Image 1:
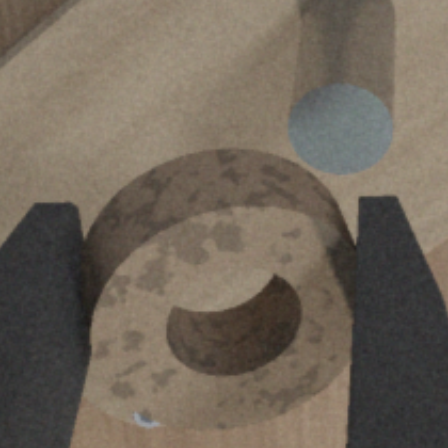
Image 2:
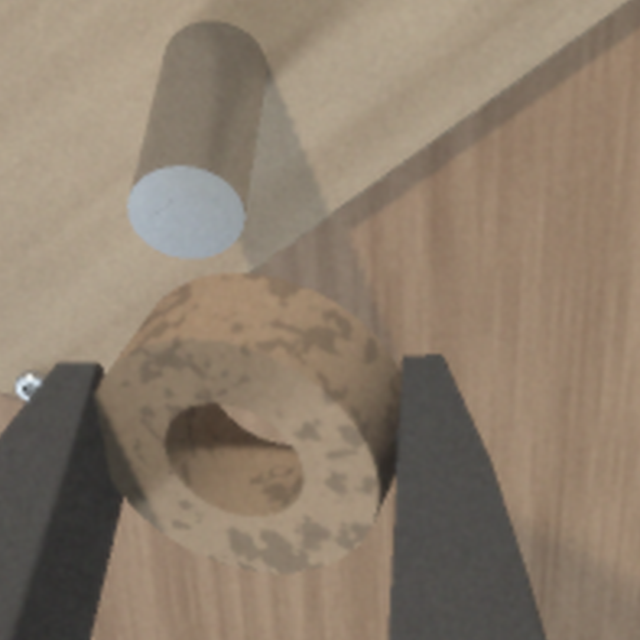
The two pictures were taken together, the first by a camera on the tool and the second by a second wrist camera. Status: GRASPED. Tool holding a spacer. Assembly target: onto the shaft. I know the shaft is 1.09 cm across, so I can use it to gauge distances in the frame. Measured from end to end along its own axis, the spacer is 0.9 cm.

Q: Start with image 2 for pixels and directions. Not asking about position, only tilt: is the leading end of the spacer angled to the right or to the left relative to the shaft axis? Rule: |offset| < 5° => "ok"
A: right
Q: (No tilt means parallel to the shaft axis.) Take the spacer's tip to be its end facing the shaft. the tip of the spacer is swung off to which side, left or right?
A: right
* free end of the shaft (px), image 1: x=340, y=129
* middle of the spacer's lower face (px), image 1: x=215, y=260
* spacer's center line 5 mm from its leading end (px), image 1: x=225, y=293
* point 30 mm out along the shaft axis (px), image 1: x=326, y=301
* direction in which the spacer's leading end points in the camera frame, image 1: [-0.31, -0.54, 0.78]
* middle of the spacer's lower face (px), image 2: x=275, y=390
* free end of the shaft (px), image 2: x=186, y=213
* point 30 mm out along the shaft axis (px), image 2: x=141, y=437
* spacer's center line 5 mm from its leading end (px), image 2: x=253, y=428
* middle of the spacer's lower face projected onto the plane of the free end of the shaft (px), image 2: x=296, y=216
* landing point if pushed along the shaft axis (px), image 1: x=240, y=127
